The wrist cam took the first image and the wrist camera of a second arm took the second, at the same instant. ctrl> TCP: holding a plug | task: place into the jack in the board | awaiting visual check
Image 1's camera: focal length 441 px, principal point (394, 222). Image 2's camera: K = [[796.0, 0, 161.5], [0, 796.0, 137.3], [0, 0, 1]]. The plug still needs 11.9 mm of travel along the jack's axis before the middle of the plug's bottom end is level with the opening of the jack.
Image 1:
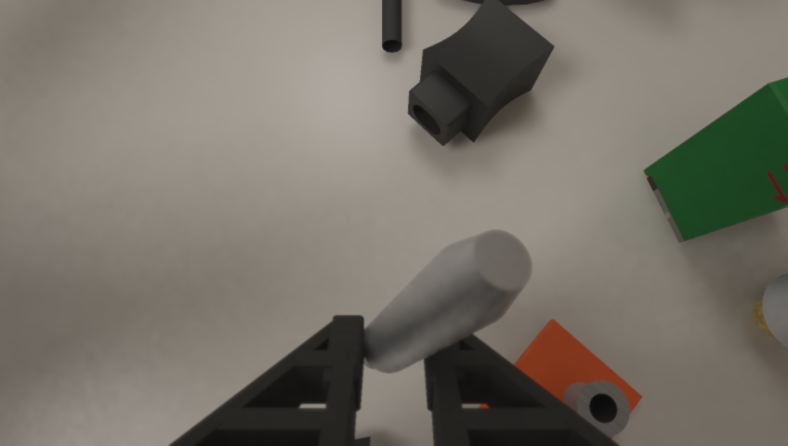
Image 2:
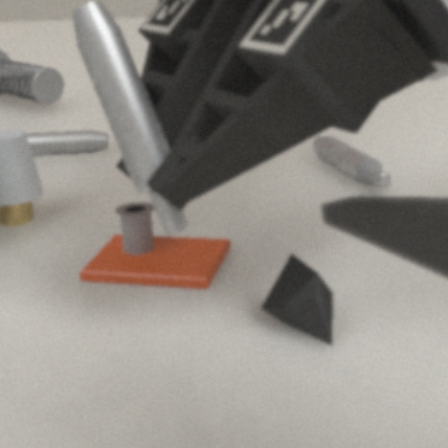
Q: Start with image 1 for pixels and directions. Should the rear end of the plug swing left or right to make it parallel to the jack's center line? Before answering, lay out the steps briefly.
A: Tip at (373, 355)
50 mm back along its center line: (493, 266)
If it were straight, that would be at (347, 369)
The difference has a component of 148.8 px right
At about 10.19 px/mm, that's 148.8 / 10.19 = 14.6 mm
Its rear end leans asin(14.6 / 50) = 17° that way, so its tip points left
Answer: left
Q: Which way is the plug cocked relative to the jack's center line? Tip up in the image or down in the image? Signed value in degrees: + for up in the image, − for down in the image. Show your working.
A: Tip at (373, 355)
50 mm back along its center line: (493, 266)
If it were straight, that would be at (347, 369)
The difference has a component of 104.9 px up in the image
At about 10.39 px/mm, that's 104.9 / 10.39 = 10.1 mm
Its rear end leans asin(10.1 / 50) = 12° that way, so its tip points down in the image
Answer: -12
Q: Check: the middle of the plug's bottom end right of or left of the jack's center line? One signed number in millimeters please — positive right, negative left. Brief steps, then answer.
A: Tip at (373, 355), jack at (603, 408)
Gap along the axis ≈ 11.9 mm
Pushed straight in, it lands at (375, 354)
Its miss has a component of 224.9 px left
Scale that way ≈ 4.48 px/mm
Offset = 224.9 / 4.48 = 50.2 mm
Answer: -50.2
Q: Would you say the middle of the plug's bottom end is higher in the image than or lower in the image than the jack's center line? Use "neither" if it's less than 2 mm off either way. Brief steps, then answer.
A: Tip at (373, 355), jack at (603, 408)
Gap along the axis ≈ 11.9 mm
Pushed straight in, it lands at (375, 354)
Its miss has a component of 53.9 px up in the image
Scale that way ≈ 4.75 px/mm
Offset = 53.9 / 4.75 = 11.3 mm
Answer: higher
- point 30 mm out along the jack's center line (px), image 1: (692, 435)
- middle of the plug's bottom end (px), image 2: (177, 231)
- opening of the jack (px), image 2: (135, 209)
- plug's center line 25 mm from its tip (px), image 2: (134, 124)
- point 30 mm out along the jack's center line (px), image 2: (126, 105)
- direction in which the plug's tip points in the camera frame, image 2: [0.37, 0.93, 0.06]
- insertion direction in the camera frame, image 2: [0.07, 0.97, 0.25]
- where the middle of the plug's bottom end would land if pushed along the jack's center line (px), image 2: (181, 281)
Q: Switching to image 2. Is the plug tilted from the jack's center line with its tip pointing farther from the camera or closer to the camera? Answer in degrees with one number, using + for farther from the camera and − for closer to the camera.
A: -11
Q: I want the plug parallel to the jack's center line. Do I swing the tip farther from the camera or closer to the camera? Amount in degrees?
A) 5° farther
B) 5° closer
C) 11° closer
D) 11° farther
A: D
